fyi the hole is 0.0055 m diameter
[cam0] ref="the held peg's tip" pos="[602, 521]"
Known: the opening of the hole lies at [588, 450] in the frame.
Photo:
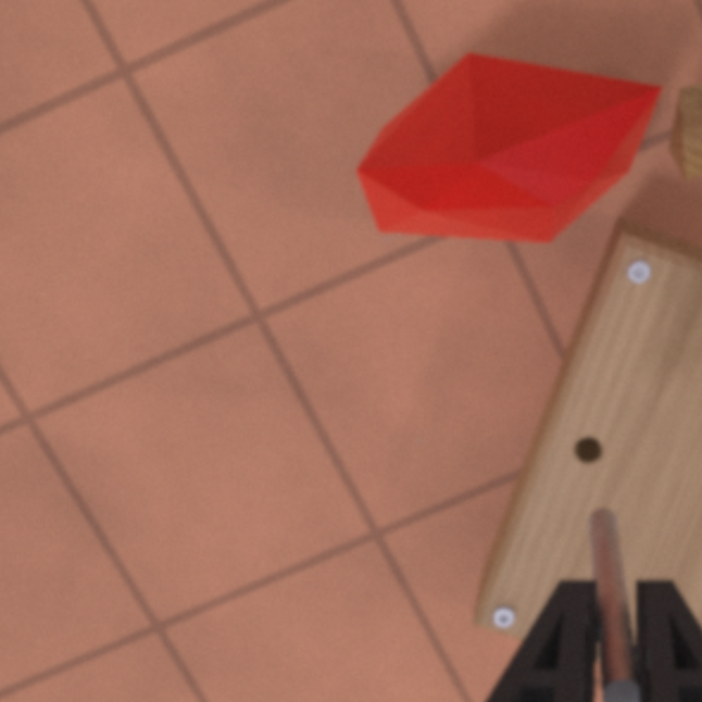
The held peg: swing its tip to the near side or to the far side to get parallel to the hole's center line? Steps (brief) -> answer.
If it were straight, the held peg would be seen about 27° from end-on
It's seen about 25° from end-on
Its tail end leans 27 - 25 = 2° to the near side, so its tip points to the far side
So: near side

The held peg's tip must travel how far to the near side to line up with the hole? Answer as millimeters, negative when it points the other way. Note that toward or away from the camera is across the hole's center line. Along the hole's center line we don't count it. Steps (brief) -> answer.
Tip at [602, 521], hole at [588, 450]
Gap along the axis ≈ 35.1 mm
Pushed straight in, it lands at [598, 439]
Its miss has a component of 10.3 px to the near side
Scale that way ≈ 4.71 px/mm
Offset = 10.3 / 4.71 = 2.2 mm
So: -2.2

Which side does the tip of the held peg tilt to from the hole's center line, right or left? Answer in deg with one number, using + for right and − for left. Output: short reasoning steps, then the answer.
Tip at [602, 521]
30 mm back along its center line: [613, 619]
If it were straight, that would be at [607, 625]
The difference has a component of 5.8 px right
At about 7.56 px/mm, that's 5.8 / 7.56 = 0.8 mm
Its tail end leans asin(0.8 / 30) = 2° that way, so its tip points left
So: -2

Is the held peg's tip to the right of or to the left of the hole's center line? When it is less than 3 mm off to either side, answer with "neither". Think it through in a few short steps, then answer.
Tip at [602, 521], hole at [588, 450]
Gap along the axis ≈ 35.1 mm
Pushed straight in, it lands at [598, 439]
Its miss has a component of 10.9 px right
Scale that way ≈ 5.01 px/mm
Offset = 10.9 / 5.01 = 2.2 mm
So: neither

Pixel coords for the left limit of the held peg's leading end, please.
[588, 521]

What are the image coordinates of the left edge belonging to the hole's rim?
[574, 451]

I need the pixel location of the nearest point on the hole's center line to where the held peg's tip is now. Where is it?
[590, 533]

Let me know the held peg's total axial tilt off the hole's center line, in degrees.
2
